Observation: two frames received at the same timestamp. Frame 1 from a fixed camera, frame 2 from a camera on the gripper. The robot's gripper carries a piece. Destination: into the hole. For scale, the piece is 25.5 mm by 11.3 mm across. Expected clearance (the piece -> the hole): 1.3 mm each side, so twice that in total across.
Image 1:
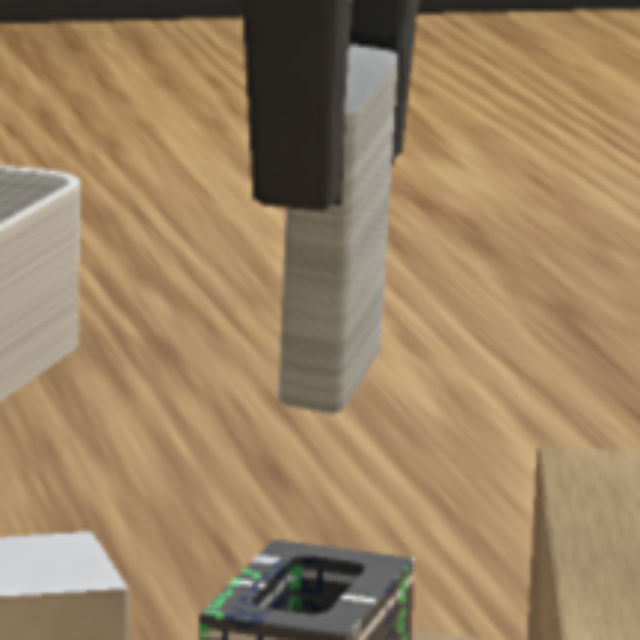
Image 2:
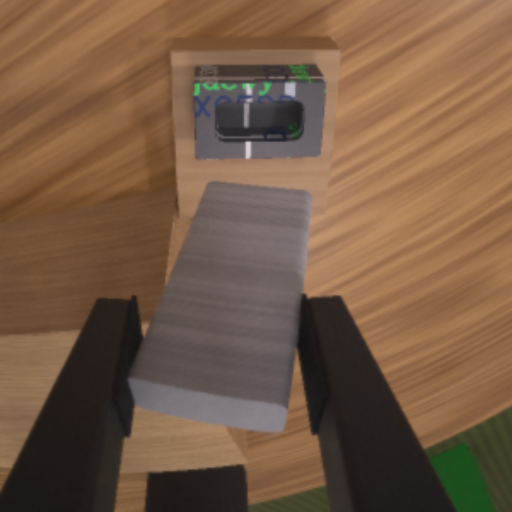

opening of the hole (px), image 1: [309, 584]
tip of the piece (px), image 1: [330, 373]
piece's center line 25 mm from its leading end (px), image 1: [336, 242]
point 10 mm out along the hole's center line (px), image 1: [310, 530]
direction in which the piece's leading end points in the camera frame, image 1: [0.00, 0.87, 0.49]
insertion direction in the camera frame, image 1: [-0.01, 0.96, 0.28]
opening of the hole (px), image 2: [259, 121]
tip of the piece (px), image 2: [258, 204]
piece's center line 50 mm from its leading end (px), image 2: [211, 384]
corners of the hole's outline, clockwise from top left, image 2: [214, 101], [305, 100], [303, 140], [214, 142]
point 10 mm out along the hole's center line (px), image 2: [262, 136]
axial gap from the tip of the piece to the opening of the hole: 40 mm
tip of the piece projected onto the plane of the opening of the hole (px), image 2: [247, 132]
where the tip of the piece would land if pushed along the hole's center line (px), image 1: [323, 594]

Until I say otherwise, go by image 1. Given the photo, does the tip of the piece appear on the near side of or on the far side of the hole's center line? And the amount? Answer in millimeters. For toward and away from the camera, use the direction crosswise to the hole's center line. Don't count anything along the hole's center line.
near side, 5 mm

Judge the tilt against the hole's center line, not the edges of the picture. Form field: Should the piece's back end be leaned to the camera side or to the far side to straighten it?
The back end should be leaned 13° to the far side.

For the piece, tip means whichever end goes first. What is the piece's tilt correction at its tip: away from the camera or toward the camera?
The tip needs 13° toward the camera.

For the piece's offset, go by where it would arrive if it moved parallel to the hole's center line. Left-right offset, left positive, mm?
-2 mm

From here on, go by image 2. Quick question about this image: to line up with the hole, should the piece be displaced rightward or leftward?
It should be displaced rightward.

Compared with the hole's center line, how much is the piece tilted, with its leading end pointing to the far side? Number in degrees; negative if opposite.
-2
